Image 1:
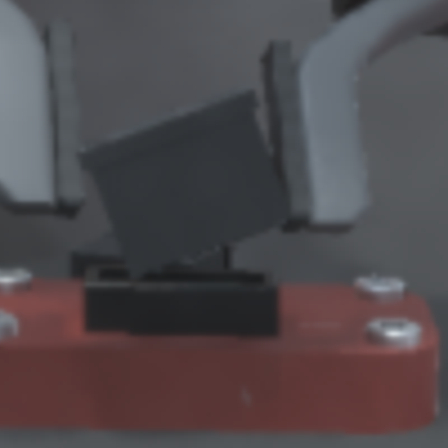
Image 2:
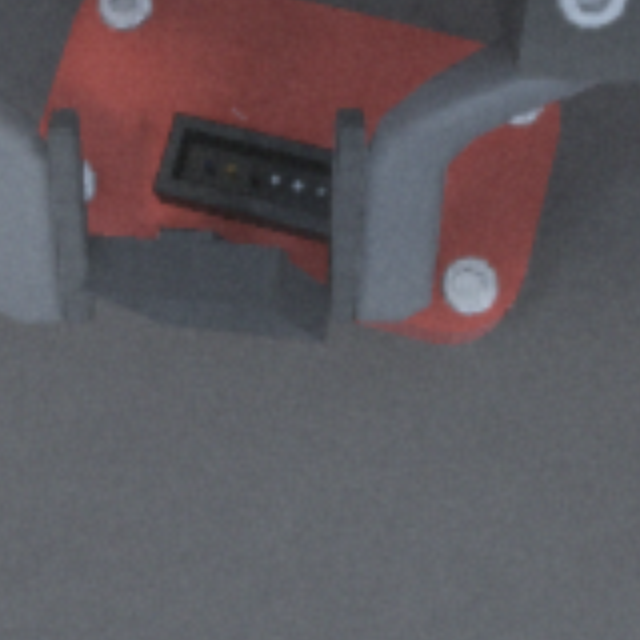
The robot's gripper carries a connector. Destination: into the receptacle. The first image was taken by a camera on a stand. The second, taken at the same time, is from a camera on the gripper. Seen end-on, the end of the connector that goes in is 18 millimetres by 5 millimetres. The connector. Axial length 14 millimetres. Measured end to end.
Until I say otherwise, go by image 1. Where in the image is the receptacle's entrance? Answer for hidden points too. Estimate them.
(182, 276)
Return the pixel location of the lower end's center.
(211, 246)
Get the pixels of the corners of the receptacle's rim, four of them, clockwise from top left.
(100, 268), (264, 272), (265, 283), (97, 280)
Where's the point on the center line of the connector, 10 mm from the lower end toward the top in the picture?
(178, 158)
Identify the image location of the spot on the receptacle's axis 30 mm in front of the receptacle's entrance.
(186, 9)
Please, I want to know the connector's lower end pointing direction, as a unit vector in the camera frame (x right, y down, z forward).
[0.32, 0.91, 0.26]
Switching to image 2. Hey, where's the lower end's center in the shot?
(246, 309)
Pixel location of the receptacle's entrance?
(263, 173)
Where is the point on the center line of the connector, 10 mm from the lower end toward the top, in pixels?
(199, 282)
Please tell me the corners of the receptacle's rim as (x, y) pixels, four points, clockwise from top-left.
(184, 127), (357, 169), (342, 221), (169, 178)
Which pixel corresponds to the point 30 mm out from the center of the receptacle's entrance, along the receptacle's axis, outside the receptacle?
(234, 79)
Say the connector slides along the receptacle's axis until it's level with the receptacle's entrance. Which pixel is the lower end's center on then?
(252, 320)
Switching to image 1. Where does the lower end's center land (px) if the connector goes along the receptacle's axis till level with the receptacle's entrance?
(209, 309)
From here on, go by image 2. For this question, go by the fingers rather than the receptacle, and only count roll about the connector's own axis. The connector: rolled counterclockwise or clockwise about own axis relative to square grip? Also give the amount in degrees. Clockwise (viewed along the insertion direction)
Clockwise, 12 degrees
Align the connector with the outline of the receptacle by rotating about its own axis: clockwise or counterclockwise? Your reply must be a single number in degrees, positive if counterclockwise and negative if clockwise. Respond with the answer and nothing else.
-5
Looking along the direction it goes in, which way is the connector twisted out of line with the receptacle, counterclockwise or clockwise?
It's twisted 5° counterclockwise out of line.
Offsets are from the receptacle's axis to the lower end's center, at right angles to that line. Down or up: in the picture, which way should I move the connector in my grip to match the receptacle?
up
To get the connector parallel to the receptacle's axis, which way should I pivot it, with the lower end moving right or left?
Left
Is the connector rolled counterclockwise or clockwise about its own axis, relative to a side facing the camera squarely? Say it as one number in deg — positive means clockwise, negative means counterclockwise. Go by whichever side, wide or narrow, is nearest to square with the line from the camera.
-22
